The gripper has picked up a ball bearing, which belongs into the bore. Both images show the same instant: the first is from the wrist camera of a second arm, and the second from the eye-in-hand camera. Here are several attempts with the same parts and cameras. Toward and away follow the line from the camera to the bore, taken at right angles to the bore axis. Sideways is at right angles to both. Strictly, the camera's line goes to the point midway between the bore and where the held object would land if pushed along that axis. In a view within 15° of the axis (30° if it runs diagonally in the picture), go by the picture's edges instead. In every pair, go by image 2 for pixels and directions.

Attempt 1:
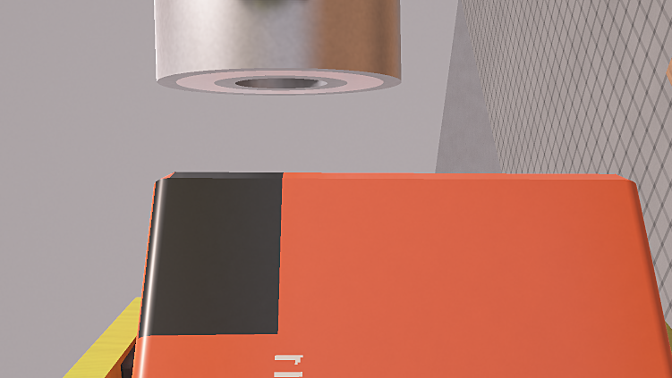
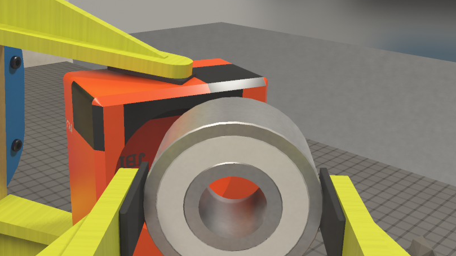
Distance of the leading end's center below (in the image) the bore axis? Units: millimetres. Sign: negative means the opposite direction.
-9.2
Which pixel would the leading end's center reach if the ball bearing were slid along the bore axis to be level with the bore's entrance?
(178, 132)
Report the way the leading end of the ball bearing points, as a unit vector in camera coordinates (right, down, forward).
[-0.01, -0.30, 0.95]

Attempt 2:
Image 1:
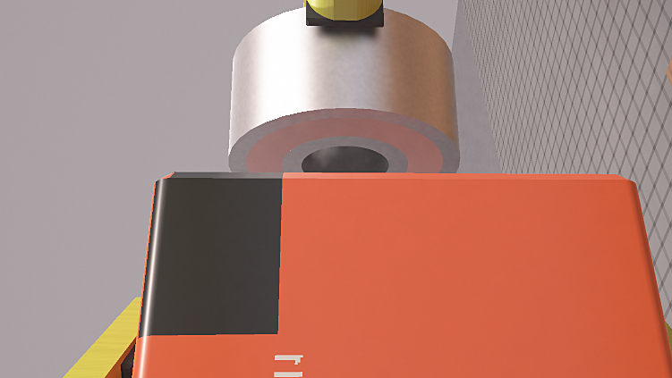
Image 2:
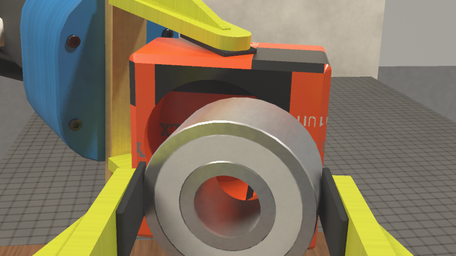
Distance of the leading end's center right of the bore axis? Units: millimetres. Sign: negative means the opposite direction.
10.5
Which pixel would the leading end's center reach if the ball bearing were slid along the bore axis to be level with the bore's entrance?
(250, 141)
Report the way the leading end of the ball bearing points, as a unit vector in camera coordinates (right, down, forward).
[0.19, -0.29, 0.94]

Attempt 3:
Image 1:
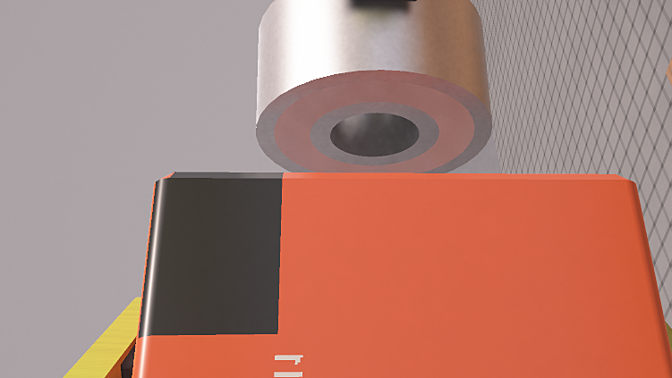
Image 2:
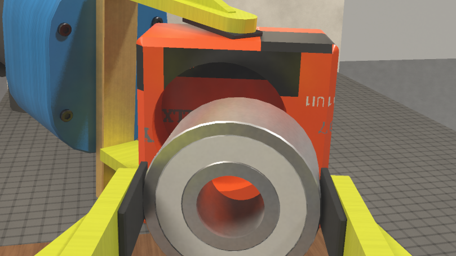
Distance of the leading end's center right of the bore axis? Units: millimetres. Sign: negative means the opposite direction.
5.9
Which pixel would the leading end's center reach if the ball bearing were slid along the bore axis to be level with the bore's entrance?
(240, 138)
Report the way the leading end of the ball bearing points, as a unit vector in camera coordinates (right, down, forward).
[0.10, -0.29, 0.95]

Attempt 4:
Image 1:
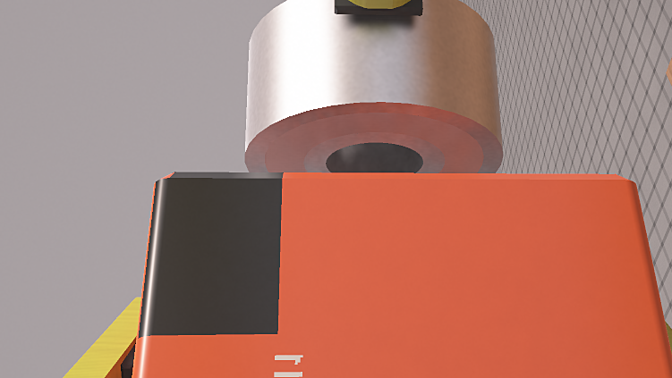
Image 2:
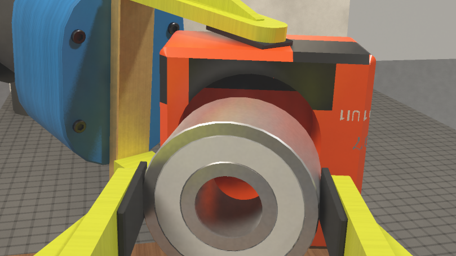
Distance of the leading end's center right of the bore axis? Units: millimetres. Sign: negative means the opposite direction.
-1.8
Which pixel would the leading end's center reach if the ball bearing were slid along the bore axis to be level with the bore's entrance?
(241, 151)
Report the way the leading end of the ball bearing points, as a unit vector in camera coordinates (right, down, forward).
[0.15, -0.30, 0.94]

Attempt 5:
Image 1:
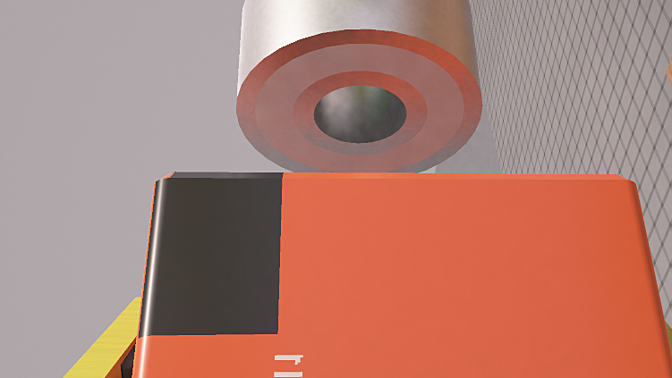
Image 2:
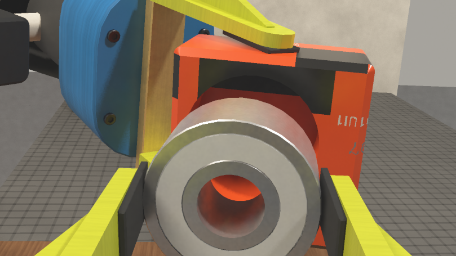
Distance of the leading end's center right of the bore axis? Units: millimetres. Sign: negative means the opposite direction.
-0.1
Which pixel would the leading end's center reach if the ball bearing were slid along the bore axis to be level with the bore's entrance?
(250, 142)
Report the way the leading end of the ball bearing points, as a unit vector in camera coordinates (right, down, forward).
[0.09, -0.27, 0.96]

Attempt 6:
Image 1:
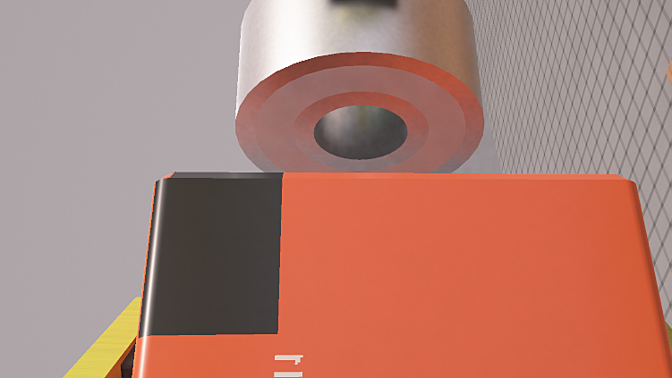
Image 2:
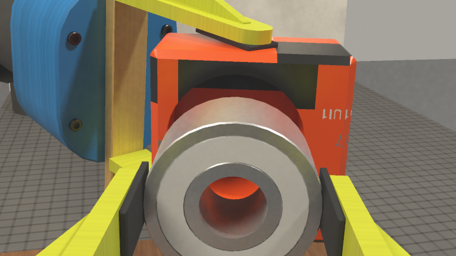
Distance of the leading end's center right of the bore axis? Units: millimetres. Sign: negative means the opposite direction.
0.0
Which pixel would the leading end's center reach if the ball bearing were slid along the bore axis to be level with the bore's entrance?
(235, 142)
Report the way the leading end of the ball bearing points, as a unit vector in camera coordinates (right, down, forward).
[-0.01, -0.30, 0.95]
